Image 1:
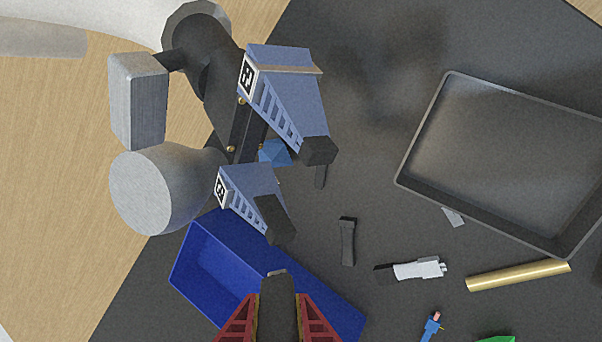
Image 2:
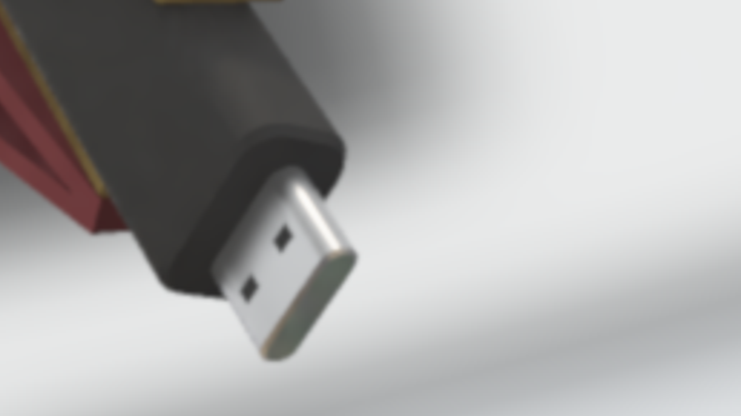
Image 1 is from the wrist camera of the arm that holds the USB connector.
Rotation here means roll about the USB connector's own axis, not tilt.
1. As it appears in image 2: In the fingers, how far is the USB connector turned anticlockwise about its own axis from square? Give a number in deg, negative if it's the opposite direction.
-15

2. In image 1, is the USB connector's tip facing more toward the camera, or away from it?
away

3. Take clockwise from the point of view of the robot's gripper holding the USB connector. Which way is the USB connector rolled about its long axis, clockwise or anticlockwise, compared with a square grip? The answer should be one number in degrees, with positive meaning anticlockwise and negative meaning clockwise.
15
